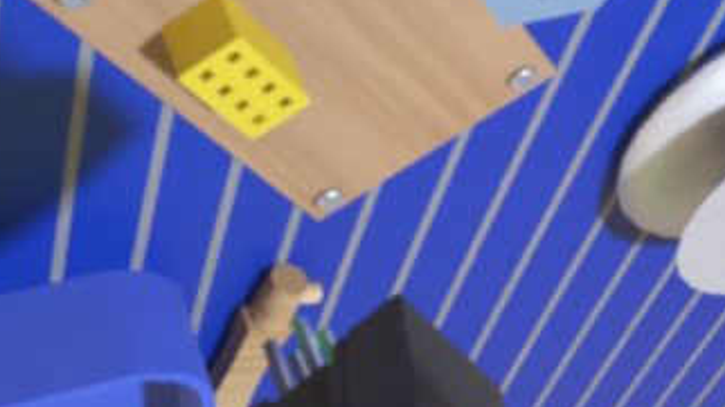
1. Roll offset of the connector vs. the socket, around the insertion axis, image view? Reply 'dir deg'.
ccw 8
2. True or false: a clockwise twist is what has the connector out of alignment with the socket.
False
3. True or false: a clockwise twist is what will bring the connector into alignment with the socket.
True
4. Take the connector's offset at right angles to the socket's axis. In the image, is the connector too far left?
Yes
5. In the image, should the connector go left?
No
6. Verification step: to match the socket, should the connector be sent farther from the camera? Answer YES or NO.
YES
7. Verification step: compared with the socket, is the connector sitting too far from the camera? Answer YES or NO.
NO
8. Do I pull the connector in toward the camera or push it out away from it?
Push it out away from the camera, 4 mm.
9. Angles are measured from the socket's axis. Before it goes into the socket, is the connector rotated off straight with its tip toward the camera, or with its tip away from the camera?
It's rotated with its tip away from the camera.
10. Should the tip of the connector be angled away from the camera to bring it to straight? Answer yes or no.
no
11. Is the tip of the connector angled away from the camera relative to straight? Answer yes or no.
yes
